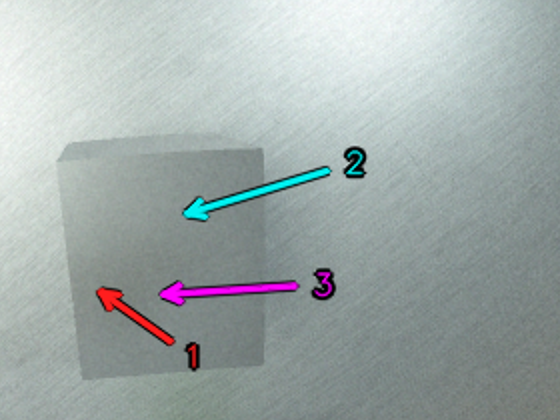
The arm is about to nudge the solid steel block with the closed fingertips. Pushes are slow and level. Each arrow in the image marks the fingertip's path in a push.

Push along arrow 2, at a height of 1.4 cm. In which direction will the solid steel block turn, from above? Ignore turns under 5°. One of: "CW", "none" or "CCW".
none
